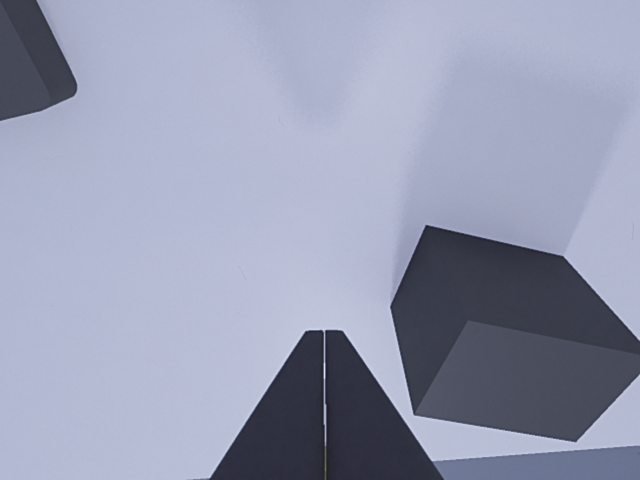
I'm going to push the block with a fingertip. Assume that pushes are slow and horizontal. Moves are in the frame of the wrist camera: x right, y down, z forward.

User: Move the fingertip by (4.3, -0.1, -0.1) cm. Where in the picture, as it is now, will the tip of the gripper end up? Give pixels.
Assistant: (460, 329)

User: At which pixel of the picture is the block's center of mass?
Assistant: (496, 327)

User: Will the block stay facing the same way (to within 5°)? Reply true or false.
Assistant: false

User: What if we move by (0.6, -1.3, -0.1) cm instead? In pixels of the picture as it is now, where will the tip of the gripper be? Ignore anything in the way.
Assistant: (342, 291)

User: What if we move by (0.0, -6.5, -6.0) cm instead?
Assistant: (327, 30)

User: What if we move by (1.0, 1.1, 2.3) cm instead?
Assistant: (349, 347)

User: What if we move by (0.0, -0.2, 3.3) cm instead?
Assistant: (323, 310)

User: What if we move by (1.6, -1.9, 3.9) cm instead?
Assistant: (362, 264)

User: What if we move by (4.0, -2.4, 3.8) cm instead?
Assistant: (421, 252)

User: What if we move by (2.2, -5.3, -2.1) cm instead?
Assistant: (409, 148)
